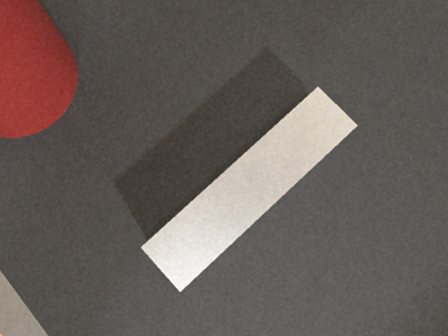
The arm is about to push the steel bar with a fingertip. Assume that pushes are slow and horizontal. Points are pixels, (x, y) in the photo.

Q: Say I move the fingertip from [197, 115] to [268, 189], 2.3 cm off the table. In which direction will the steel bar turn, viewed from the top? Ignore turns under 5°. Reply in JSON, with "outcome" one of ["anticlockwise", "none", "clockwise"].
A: {"outcome": "clockwise"}
